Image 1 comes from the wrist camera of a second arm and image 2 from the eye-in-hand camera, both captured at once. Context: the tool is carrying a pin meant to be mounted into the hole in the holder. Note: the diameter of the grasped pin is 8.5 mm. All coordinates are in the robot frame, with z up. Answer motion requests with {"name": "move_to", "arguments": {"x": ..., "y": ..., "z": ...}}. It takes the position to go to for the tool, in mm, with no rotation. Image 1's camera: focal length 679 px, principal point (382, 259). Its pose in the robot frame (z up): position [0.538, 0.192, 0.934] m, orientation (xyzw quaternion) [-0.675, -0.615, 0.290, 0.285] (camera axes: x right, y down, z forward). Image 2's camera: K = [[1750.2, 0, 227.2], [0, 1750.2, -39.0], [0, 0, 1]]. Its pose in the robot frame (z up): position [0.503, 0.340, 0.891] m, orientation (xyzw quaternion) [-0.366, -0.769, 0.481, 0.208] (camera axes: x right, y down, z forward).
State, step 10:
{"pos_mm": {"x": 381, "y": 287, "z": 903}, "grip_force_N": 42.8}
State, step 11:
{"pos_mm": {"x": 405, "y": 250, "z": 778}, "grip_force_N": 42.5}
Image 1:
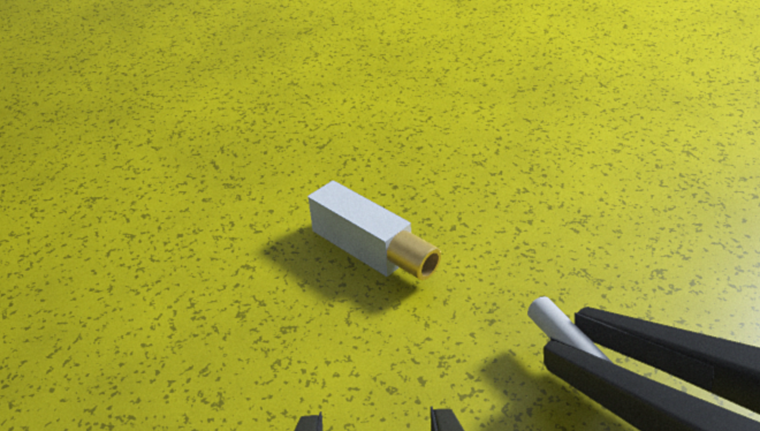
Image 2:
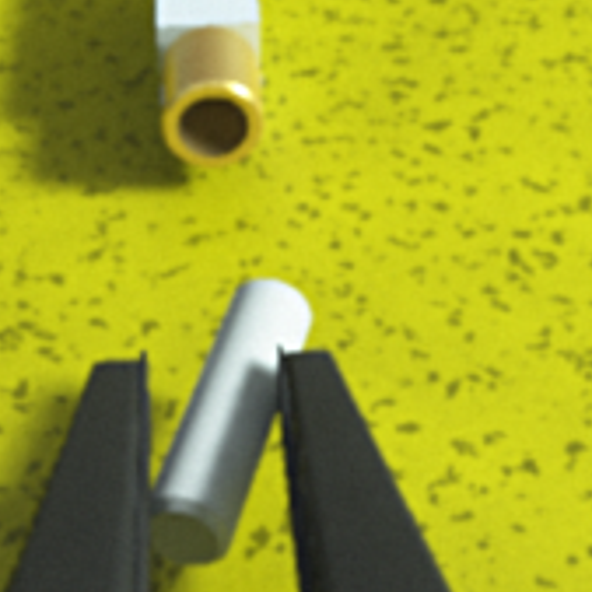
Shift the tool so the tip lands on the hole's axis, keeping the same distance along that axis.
{"name": "move_to", "arguments": {"x": 408, "y": 246, "z": 775}}

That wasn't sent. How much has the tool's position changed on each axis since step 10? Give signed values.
{"x": 24, "y": -37, "z": -125}
